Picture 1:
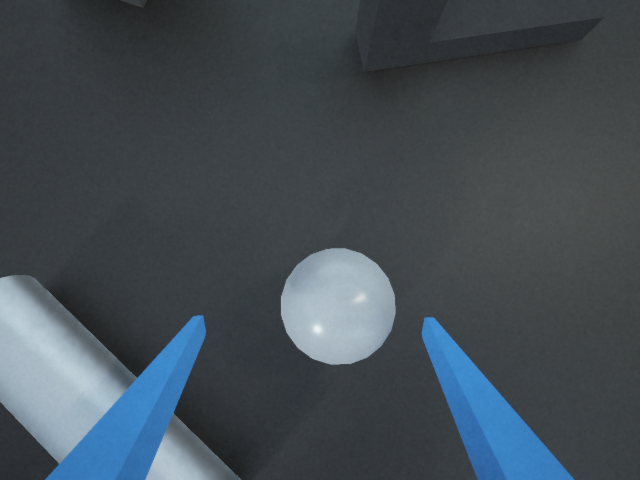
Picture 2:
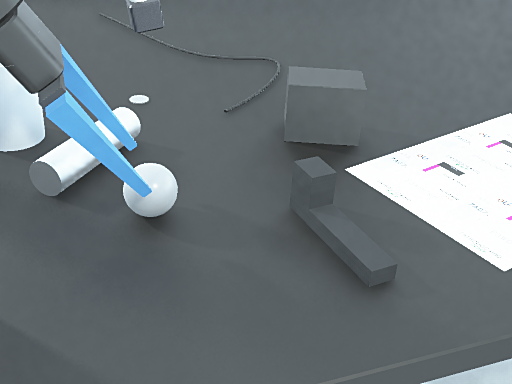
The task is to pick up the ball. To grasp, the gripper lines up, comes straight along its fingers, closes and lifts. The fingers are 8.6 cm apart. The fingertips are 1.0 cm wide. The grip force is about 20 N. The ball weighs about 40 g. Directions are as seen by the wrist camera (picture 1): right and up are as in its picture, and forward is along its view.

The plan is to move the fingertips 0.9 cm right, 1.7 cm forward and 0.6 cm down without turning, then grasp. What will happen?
It's held firmly, and lifts cleanly.
